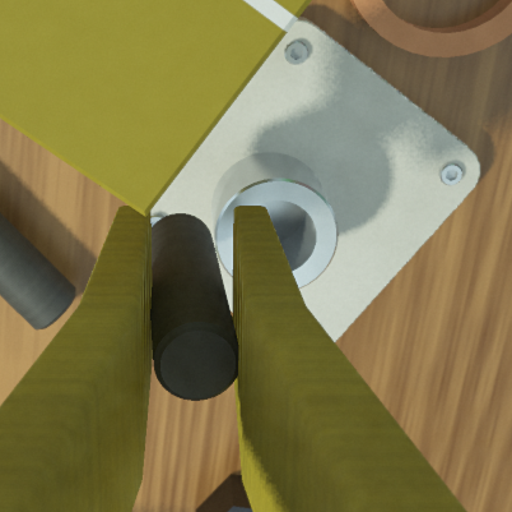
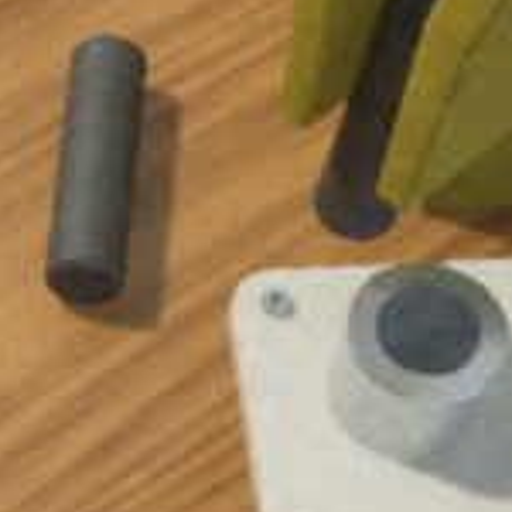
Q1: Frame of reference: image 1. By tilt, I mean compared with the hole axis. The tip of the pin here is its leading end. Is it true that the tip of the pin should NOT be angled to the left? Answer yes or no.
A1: yes

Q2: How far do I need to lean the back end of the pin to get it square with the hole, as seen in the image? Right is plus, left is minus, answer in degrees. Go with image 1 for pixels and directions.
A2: -3°

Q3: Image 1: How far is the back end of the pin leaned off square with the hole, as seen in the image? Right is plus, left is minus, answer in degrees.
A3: 3°

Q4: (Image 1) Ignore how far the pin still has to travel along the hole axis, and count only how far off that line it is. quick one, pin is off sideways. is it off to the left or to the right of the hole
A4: to the left

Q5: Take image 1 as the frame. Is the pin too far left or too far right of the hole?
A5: left

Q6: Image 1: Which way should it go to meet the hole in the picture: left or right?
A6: Right

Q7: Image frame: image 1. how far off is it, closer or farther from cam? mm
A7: closer, 4 mm

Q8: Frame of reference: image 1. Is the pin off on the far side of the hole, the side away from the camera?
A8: No
